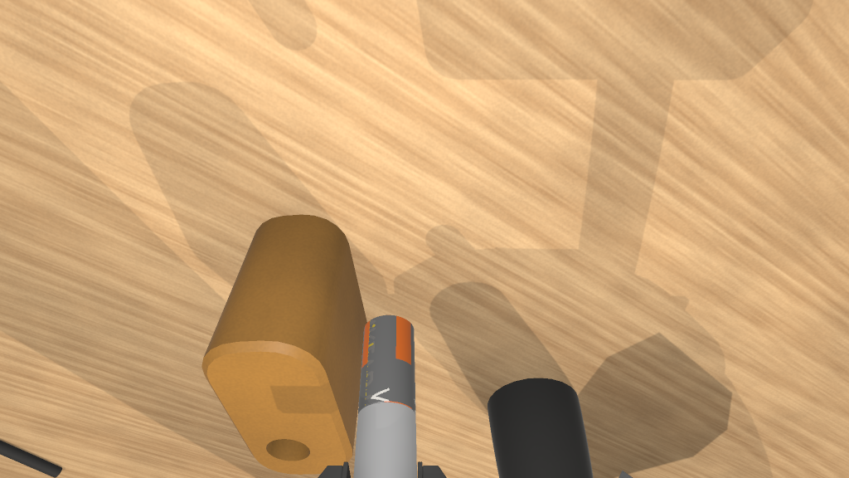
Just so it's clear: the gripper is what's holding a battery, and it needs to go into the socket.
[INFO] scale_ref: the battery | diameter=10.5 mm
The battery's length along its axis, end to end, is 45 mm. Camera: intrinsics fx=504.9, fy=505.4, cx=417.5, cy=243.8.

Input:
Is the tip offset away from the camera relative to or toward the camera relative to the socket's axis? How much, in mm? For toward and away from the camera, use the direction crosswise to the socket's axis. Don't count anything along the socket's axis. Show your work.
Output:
Tip at [389, 329], socket at [288, 450]
Gap along the axis ≈ 2.3 mm
Pushed straight in, it lands at [389, 321]
Its miss has a component of 138.0 px toward the camera
Scale that way ≈ 2.28 px/mm
Offset = 138.0 / 2.28 = 60.5 mm
So: 60.5 mm toward

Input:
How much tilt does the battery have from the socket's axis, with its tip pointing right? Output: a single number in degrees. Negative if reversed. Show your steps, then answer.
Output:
Tip at [389, 329]
30 mm back along its center line: [385, 475]
If it were straight, that would be at [378, 471]
The difference has a component of 8.2 px right
At about 6.02 px/mm, that's 8.2 / 6.02 = 1.4 mm
Its back end leans asin(1.4 / 30) = 3° that way, so its tip points left
So: -3

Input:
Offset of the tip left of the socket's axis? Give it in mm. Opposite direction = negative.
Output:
-19.1

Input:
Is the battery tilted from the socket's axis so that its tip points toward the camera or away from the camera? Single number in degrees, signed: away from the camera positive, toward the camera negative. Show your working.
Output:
If it were straight, the battery would be seen about 50° from end-on
It's seen about 53° from end-on
Its back end leans 53 - 50 = 3° away from the camera, so its tip points toward the camera
So: -3

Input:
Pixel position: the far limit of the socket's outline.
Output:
[287, 460]

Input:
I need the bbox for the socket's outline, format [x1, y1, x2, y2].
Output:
[266, 439, 310, 461]

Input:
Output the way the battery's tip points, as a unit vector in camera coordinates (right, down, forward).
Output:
[-0.02, -0.68, 0.73]

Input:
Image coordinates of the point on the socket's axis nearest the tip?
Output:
[286, 458]
